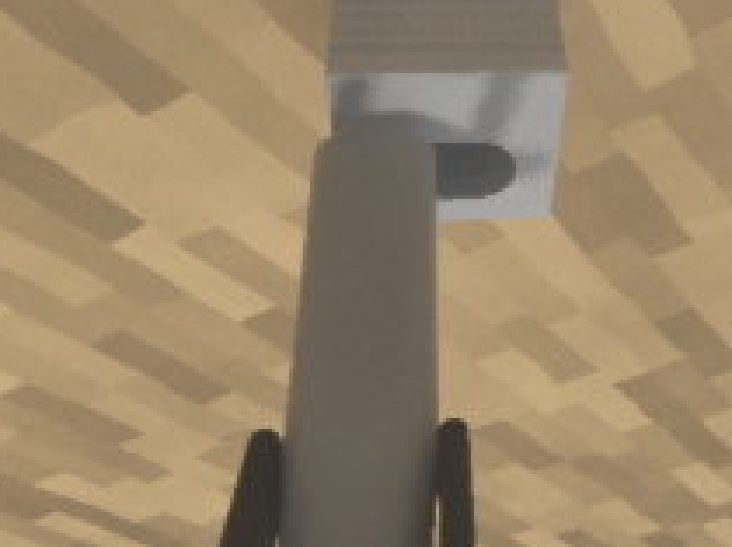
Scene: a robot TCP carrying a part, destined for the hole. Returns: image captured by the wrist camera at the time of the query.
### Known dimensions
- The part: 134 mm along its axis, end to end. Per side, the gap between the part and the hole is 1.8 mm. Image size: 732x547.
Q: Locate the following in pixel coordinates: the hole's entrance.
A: (449, 172)
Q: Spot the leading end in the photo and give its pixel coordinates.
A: (376, 134)
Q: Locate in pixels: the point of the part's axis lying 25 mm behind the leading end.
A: (368, 290)
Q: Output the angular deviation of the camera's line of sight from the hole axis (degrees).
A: 50
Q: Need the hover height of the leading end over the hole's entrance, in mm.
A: 0
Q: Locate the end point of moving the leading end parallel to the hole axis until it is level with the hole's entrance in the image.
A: (376, 133)
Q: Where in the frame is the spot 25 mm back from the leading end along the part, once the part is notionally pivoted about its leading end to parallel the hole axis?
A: (368, 285)
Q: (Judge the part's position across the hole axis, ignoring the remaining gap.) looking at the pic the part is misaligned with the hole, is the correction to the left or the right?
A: to the right
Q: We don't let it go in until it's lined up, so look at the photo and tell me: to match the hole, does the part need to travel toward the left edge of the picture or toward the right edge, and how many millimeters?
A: Toward the right edge, 11 mm
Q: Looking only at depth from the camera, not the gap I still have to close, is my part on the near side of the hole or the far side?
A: It's on the near side.
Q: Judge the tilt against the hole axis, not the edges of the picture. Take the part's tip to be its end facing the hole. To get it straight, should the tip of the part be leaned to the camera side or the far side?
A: Lean it 3° to the far side.
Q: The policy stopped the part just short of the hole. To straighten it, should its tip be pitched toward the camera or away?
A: Its tip should be pitched away from the camera.
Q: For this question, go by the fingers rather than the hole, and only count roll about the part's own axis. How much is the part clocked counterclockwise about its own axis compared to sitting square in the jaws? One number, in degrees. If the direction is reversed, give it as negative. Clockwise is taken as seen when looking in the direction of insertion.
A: 0
